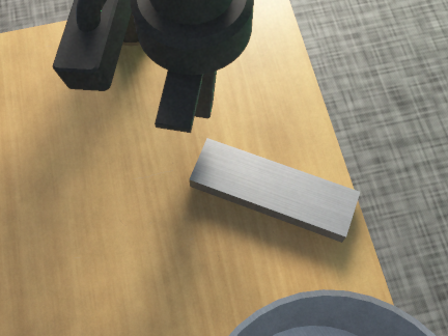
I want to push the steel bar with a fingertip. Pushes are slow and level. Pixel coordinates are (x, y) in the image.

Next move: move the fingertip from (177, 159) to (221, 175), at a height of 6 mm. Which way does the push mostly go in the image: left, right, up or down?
right

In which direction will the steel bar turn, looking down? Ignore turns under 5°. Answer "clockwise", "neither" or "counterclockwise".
neither
